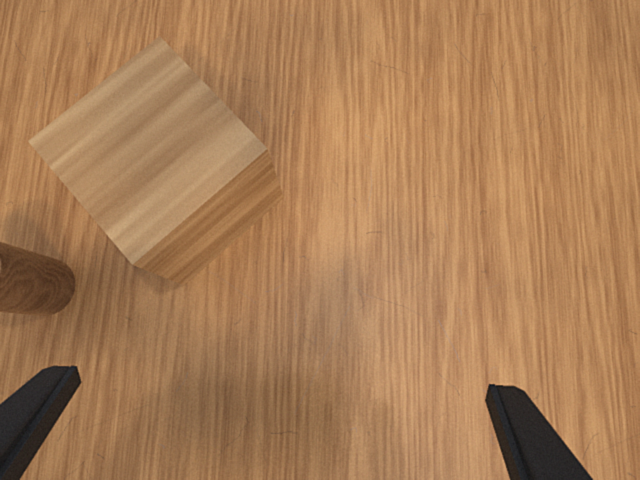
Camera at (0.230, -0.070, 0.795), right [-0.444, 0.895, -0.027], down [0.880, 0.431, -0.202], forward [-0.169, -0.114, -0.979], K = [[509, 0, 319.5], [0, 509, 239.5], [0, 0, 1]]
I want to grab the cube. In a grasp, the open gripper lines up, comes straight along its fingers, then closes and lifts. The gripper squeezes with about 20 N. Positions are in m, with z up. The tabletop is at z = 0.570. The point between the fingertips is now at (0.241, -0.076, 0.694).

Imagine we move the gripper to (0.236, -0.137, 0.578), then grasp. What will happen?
A finger catches its edge, and pushes it aside.

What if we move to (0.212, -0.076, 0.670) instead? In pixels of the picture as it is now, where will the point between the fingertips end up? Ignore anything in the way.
(344, 266)

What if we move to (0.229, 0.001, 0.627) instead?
(542, 446)

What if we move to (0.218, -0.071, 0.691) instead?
(355, 291)

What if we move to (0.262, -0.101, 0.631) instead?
(200, 392)
